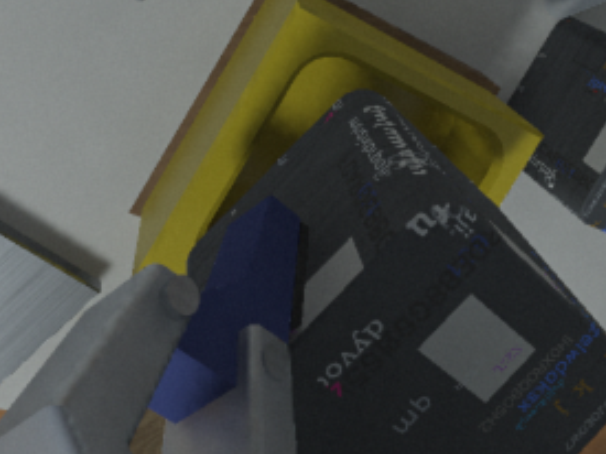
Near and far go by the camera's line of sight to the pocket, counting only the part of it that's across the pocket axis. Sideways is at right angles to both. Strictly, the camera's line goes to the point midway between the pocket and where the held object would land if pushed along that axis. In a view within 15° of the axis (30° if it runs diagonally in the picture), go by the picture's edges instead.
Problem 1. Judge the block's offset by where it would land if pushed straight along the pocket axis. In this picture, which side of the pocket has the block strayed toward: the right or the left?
It has strayed toward the left.
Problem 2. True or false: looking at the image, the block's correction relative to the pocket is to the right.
True
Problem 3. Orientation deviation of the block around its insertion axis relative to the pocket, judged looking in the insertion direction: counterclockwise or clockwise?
clockwise
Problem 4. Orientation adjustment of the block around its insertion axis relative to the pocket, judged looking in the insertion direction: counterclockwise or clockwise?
counterclockwise
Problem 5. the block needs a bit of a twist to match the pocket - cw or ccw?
ccw
